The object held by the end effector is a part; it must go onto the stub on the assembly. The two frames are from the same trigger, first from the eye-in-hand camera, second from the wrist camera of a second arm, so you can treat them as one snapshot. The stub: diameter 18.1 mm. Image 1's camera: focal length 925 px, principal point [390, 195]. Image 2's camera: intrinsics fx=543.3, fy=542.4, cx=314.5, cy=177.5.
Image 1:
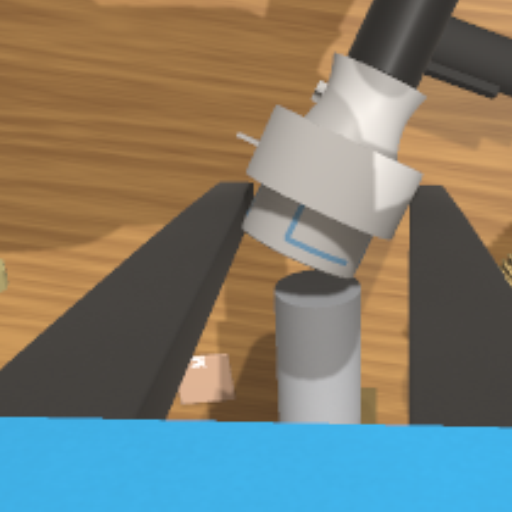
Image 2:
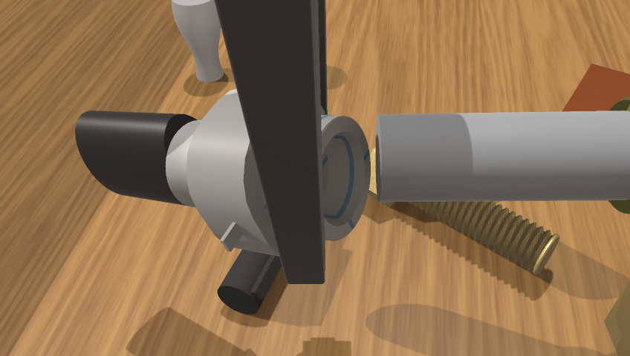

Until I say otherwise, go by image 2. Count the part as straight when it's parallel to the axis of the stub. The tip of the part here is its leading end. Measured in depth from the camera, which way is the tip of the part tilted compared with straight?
Toward the camera

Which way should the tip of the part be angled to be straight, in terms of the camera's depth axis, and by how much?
Away from the camera, 30°

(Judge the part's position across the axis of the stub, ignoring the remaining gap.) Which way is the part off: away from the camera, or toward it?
toward

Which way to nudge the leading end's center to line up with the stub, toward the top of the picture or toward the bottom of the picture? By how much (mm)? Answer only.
up, 4.2 mm

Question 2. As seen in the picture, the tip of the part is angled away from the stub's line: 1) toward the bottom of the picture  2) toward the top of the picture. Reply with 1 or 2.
1

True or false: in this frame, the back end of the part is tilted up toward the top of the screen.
True
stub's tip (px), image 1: [317, 287]
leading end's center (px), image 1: [297, 251]
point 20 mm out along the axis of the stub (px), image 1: [315, 198]
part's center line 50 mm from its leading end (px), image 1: [400, 33]
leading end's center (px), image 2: [342, 178]
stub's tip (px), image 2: [378, 158]
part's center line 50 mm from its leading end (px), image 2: [171, 160]
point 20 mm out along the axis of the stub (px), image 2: [281, 159]
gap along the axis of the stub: 7.4 mm
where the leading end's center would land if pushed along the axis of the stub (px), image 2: [378, 178]
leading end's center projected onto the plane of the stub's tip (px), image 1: [298, 283]
